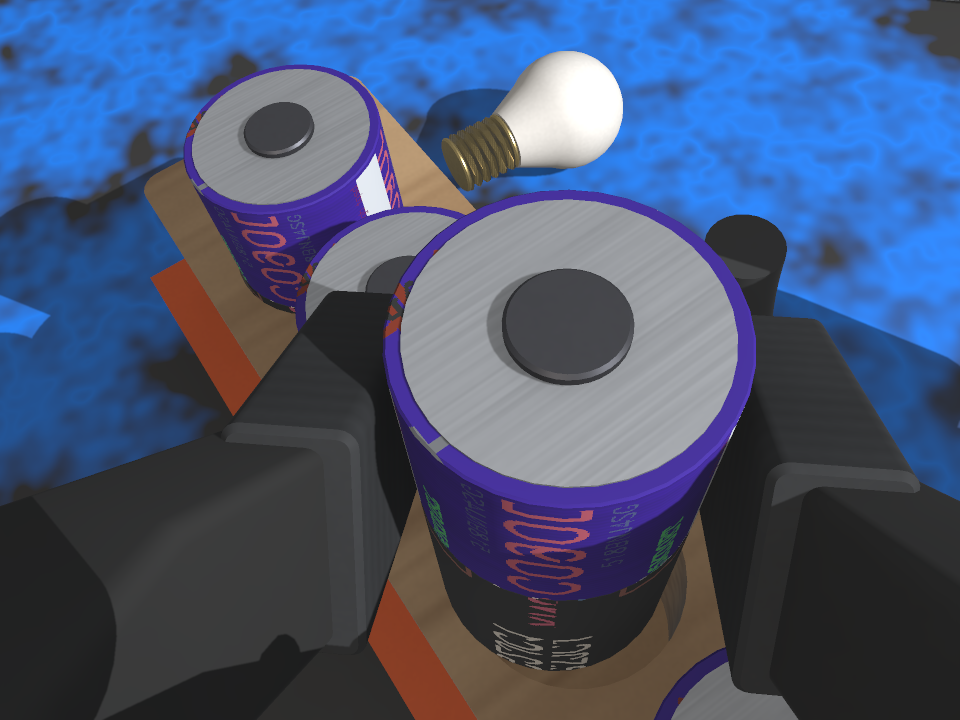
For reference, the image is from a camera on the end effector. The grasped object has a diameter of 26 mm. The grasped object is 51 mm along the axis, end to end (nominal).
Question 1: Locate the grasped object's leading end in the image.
(552, 556)

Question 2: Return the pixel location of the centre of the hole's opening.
(574, 573)

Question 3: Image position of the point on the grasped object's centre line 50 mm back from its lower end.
(567, 330)

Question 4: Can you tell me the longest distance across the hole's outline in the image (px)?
224 px

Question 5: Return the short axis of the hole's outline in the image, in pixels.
216 px

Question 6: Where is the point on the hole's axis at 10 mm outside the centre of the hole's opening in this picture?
(573, 546)

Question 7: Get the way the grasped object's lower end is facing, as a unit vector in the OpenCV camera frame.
[0.05, 0.50, 0.86]

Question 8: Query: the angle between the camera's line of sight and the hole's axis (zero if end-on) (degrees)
16.8°

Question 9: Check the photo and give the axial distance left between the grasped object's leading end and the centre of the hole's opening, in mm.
4 mm

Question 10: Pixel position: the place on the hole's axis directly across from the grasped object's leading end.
(573, 562)

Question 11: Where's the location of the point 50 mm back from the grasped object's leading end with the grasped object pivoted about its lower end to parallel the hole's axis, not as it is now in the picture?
(532, 332)

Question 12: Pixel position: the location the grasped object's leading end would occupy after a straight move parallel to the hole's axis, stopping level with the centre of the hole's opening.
(553, 567)

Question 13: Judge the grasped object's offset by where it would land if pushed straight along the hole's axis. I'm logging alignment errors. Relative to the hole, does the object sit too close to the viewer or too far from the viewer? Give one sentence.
It sits too far from the viewer.

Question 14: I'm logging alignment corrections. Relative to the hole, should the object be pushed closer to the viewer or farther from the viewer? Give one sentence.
It should be pushed closer to the viewer.

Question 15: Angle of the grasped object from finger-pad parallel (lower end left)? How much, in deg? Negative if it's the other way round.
0.0

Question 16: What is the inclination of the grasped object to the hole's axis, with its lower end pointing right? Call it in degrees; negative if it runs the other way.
-2.8
